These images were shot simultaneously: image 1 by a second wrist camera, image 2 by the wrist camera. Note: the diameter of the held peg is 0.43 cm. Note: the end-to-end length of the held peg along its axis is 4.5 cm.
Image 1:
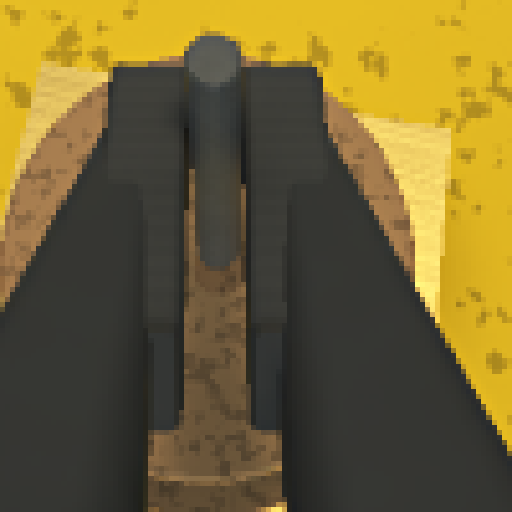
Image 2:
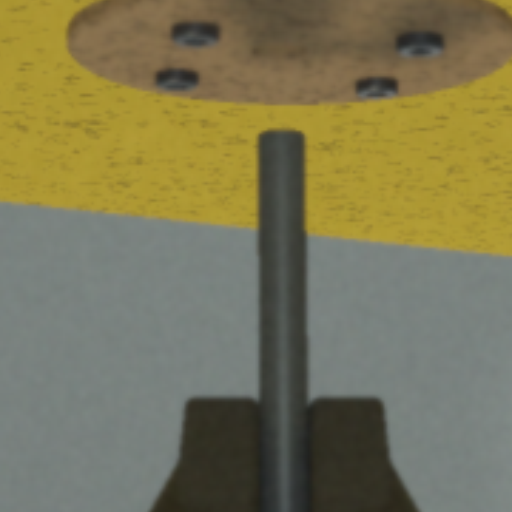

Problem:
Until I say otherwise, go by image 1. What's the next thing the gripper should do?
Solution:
It's lined up and straight, so slide it straight in.
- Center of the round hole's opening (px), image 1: [219, 268]
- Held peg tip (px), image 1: [218, 246]
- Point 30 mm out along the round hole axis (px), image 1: [219, 164]
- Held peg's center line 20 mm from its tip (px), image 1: [216, 175]
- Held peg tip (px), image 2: [281, 133]
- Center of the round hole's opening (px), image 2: [280, 51]
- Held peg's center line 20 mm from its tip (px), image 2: [283, 361]
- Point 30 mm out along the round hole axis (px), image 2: [280, 390]
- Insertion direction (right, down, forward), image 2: [0.00, -0.96, 0.27]
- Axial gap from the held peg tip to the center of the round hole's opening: 7.6 mm
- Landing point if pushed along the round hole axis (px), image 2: [281, 51]
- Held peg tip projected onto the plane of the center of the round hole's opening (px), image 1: [218, 269]
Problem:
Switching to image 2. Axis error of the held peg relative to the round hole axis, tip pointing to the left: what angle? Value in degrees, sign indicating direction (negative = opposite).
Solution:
+1
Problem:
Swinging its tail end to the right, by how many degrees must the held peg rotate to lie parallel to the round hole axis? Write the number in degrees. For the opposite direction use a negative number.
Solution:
-1
